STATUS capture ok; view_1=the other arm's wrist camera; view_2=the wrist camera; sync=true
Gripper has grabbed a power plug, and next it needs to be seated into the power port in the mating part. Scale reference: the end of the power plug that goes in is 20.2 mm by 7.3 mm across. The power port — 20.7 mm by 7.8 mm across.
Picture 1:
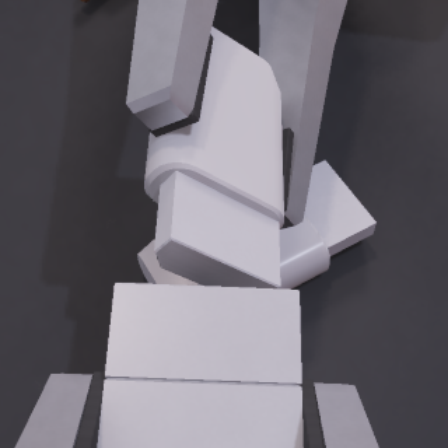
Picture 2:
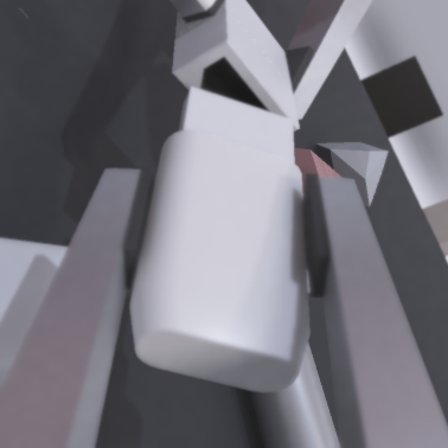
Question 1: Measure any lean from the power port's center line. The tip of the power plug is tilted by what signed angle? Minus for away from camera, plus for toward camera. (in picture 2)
+3°
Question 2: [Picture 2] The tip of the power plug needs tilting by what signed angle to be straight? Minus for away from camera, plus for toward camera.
-3°
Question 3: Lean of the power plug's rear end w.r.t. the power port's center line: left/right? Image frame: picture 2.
left
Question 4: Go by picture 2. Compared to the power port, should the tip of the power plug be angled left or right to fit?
Left.
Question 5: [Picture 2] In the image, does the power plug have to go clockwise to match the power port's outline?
Yes.
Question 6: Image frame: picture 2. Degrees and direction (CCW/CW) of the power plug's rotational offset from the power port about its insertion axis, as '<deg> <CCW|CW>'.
35 CCW
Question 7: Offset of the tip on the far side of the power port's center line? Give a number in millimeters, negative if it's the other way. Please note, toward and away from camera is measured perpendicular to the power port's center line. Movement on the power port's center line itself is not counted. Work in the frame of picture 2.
-0.6
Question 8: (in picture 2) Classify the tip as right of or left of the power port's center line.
left
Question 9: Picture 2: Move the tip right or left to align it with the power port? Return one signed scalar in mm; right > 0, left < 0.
0.7
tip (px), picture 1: (213, 274)
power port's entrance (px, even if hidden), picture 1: (206, 304)
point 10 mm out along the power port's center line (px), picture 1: (209, 245)
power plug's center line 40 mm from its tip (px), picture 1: (220, 90)
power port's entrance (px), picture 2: (238, 102)
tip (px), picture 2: (235, 116)
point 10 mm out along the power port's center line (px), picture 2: (240, 134)
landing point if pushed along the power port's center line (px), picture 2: (234, 100)
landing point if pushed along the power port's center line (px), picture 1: (212, 305)
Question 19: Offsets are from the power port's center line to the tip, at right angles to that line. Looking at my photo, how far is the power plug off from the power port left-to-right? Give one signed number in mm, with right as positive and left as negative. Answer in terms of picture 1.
+0.8 mm
